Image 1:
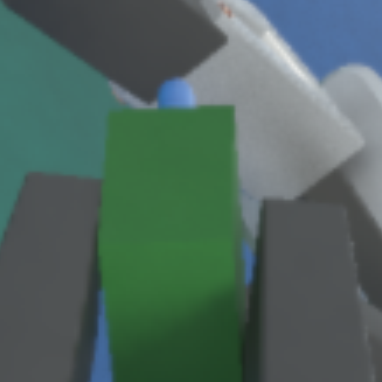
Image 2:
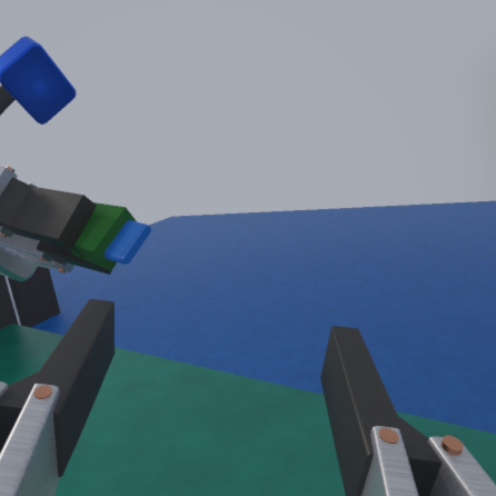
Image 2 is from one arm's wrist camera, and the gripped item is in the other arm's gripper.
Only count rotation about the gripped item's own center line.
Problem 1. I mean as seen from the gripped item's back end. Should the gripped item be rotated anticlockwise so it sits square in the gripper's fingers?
no

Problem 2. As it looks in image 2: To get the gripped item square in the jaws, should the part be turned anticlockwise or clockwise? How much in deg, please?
anticlockwise, 9 degrees

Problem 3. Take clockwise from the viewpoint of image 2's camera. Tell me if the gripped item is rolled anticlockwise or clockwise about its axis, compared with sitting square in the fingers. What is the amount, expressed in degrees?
clockwise, 9 degrees

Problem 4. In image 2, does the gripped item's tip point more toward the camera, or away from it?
toward
